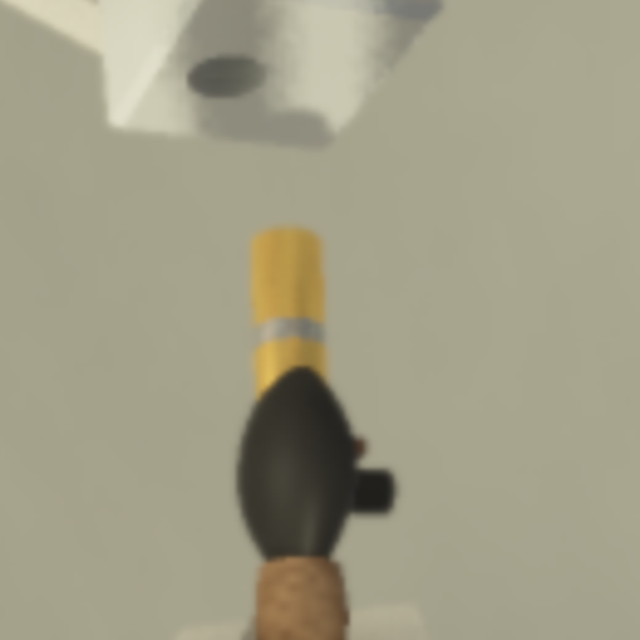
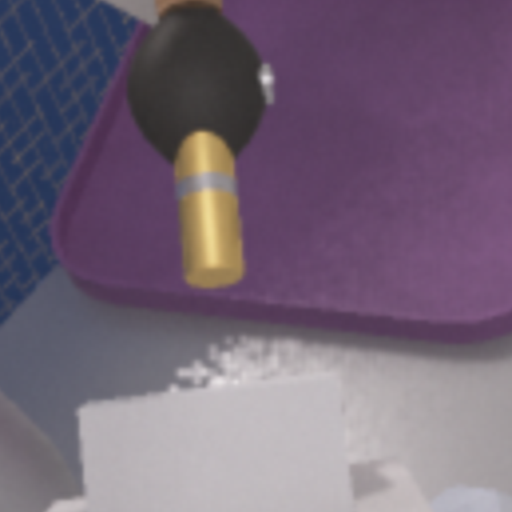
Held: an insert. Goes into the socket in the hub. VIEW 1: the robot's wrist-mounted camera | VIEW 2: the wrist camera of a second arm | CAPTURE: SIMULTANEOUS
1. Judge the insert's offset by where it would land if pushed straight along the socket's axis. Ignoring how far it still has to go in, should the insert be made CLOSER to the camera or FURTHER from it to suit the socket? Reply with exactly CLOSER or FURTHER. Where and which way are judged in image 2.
CLOSER
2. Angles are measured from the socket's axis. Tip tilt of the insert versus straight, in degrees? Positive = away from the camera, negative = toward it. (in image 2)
+3°
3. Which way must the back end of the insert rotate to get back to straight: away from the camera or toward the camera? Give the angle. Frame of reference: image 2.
Away from the camera, 3°
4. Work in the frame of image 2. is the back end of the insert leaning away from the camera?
no
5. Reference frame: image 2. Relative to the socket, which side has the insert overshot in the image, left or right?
Right
